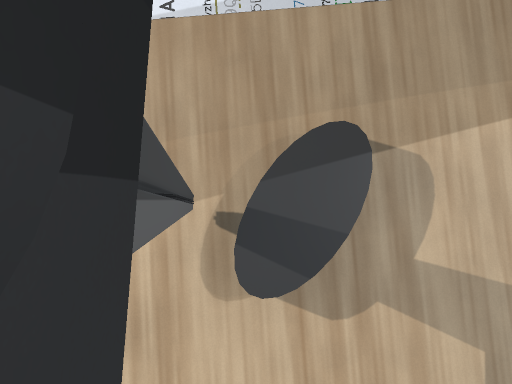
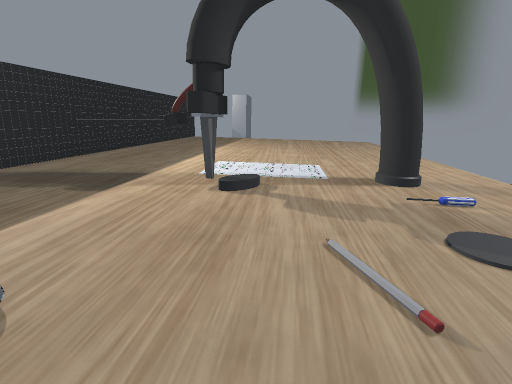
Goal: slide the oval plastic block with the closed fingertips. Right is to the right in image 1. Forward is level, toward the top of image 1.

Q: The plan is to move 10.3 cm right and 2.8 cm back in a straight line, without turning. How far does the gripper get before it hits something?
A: About 2.5 cm
